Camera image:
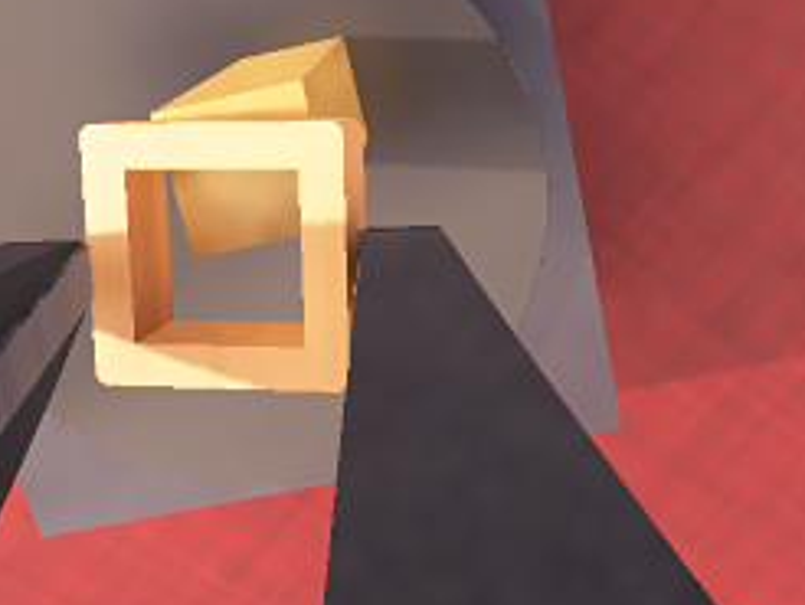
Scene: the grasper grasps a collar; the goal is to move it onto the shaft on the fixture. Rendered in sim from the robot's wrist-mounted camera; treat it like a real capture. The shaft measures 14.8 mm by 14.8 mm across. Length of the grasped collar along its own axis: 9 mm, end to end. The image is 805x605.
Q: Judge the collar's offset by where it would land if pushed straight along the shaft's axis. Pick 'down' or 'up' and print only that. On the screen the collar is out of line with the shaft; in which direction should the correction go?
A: up
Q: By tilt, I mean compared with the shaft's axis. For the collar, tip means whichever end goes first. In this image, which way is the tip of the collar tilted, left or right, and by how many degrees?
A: Right, 8 degrees
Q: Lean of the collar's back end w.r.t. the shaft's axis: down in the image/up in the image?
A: up
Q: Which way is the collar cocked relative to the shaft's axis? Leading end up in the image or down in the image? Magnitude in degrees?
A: 8° down
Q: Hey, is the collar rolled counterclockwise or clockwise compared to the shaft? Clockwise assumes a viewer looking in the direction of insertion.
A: clockwise
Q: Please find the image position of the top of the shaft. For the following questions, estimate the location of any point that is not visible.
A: [246, 171]
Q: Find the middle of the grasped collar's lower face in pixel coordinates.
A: [246, 242]
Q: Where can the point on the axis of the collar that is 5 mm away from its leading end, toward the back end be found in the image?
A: [228, 251]
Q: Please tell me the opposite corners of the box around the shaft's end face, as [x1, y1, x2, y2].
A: [150, 80, 339, 258]
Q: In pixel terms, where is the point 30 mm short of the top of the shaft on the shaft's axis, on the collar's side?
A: [161, 276]
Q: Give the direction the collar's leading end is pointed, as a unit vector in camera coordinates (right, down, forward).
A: [0.15, -0.15, 0.98]
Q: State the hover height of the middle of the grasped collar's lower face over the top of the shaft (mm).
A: 4.1
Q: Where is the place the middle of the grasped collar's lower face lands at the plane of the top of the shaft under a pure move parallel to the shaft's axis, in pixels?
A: [254, 229]
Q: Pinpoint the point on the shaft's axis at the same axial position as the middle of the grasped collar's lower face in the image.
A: [238, 182]
